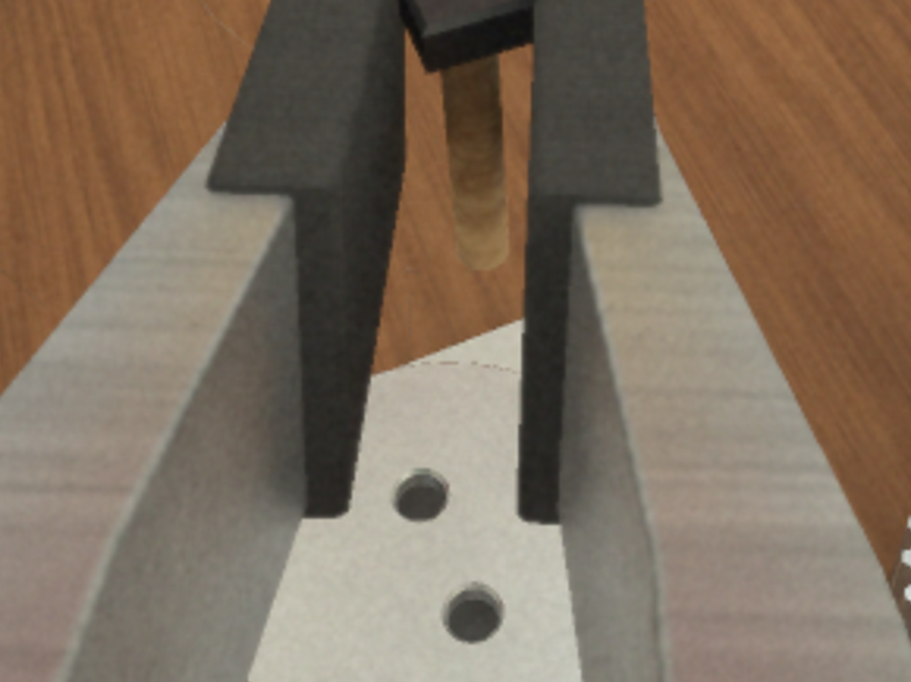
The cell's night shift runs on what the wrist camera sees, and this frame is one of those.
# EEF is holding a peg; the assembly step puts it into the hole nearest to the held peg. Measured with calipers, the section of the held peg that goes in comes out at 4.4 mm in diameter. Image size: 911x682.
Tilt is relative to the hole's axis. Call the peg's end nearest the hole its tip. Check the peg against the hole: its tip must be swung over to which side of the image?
Left

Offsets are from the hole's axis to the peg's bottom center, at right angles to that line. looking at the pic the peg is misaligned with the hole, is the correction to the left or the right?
to the left
